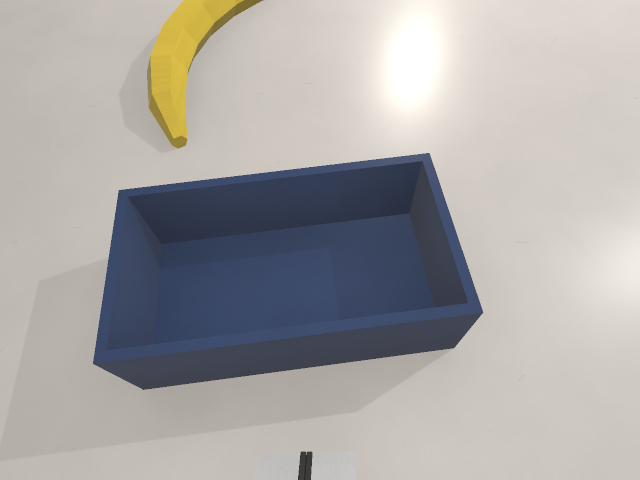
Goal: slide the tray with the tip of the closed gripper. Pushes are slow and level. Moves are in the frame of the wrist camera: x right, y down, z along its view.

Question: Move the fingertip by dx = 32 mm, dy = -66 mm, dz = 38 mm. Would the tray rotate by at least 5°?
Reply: Yes
